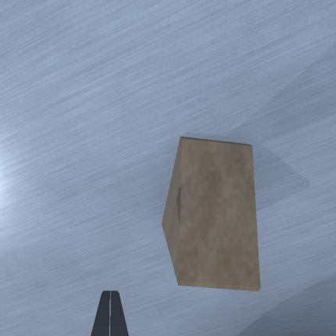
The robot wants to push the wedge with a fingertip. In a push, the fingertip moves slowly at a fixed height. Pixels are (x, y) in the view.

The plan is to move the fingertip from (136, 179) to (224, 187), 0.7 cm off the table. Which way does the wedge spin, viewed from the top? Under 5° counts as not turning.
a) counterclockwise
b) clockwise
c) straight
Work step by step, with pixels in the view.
In the view, it goes mostly right.
The center of mass is at (208, 214). Projected to the push's height, it's at (203, 205).
The push's line passes above the center of mass.
Pushing right, above the center of mass, turns it clockwise.
Answer: b
